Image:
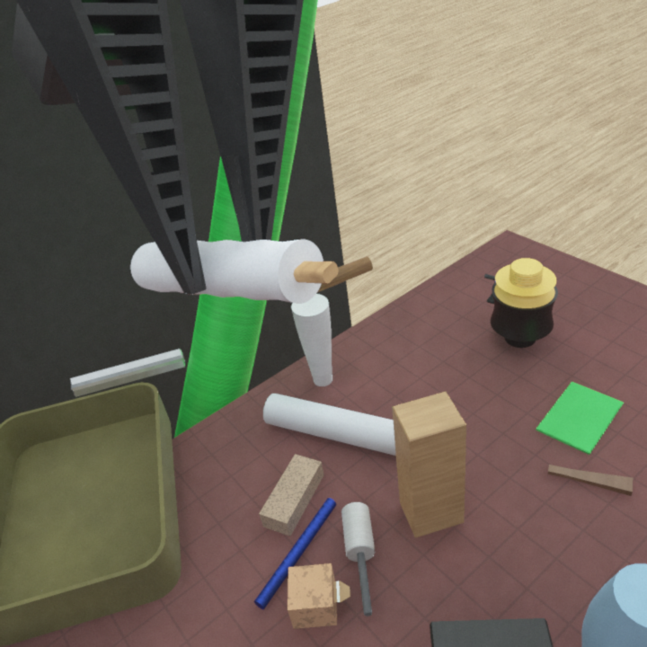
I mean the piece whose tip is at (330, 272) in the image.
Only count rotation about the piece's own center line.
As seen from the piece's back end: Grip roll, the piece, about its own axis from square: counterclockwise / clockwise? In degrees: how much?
17° clockwise

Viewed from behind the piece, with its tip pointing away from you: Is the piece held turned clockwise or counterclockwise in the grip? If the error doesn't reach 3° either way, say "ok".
clockwise

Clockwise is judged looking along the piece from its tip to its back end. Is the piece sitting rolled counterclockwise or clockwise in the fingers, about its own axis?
counterclockwise
